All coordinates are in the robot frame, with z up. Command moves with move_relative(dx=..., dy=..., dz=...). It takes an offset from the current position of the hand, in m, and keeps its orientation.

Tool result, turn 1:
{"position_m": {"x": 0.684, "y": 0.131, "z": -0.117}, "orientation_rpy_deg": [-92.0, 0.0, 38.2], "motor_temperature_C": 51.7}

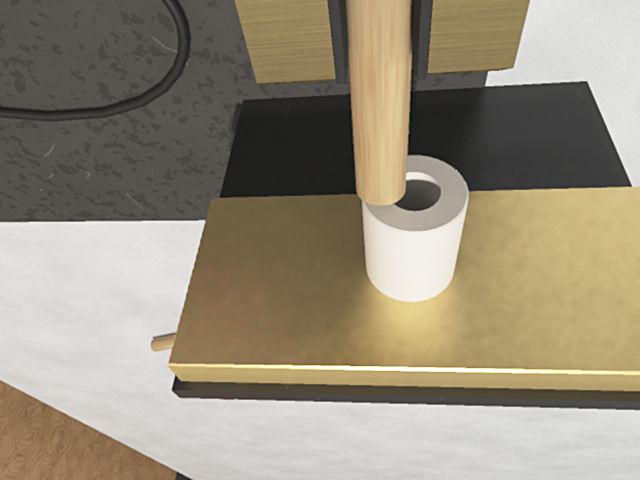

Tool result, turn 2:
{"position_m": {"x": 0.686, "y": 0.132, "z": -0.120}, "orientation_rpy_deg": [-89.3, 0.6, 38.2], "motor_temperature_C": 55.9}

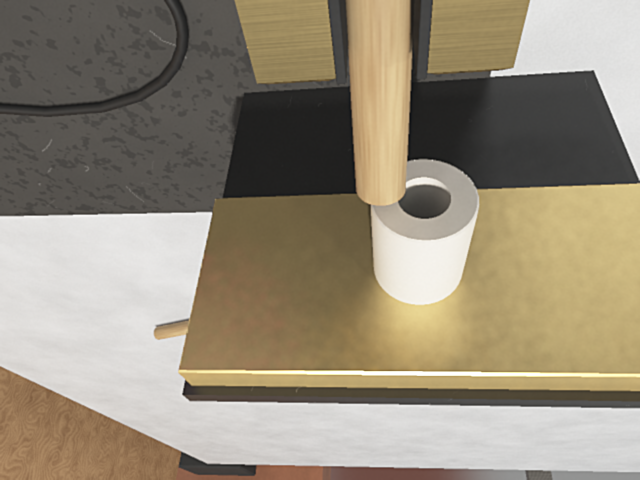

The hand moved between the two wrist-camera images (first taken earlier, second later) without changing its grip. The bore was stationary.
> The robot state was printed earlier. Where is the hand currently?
{"x": 0.686, "y": 0.132, "z": -0.120}
